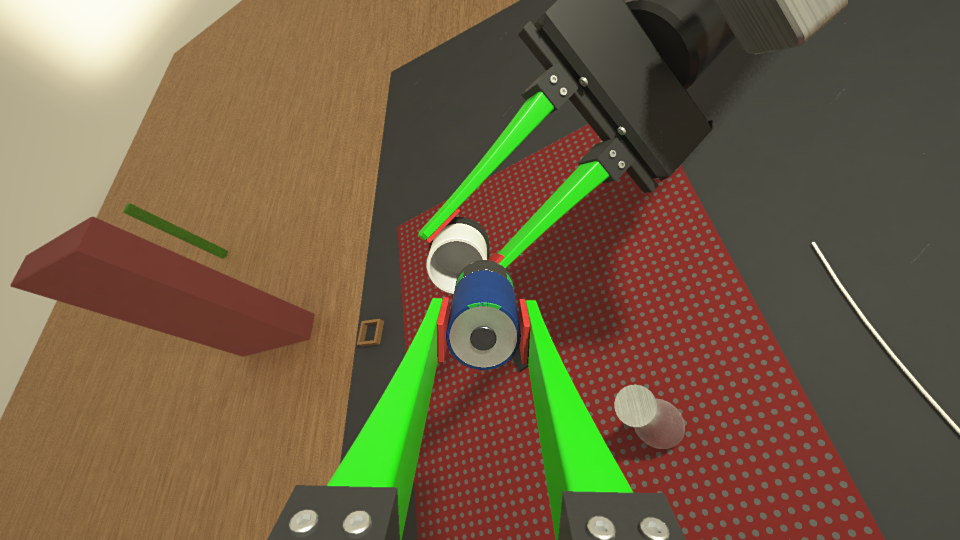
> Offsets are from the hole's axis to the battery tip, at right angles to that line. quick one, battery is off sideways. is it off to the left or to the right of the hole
to the right
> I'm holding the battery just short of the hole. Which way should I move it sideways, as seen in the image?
Left.
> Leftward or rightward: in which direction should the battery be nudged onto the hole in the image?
Leftward
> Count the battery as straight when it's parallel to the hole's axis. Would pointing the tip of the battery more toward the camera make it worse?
No
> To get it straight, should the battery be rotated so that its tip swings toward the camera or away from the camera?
Toward the camera
